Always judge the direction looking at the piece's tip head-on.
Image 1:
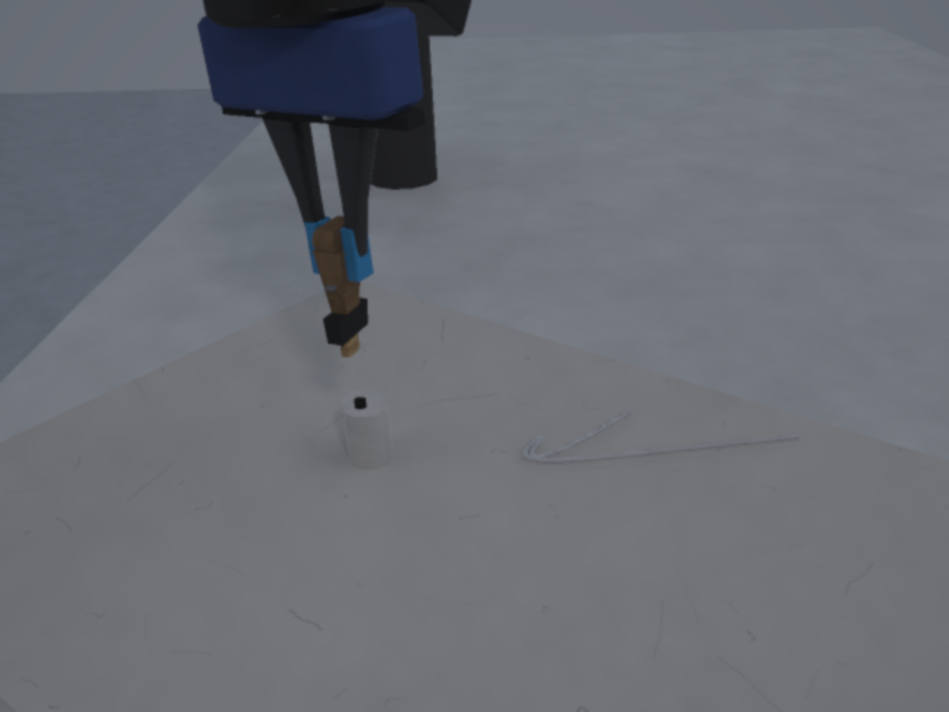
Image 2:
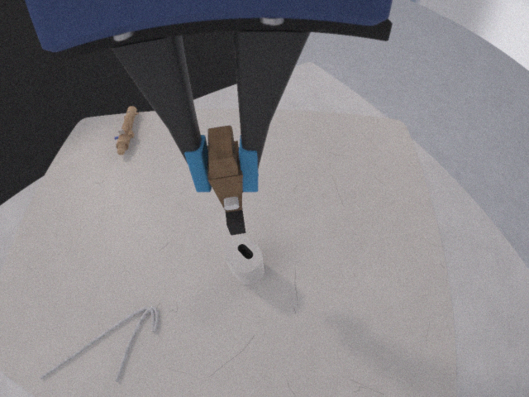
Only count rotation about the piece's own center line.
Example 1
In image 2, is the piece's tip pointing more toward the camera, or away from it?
Away
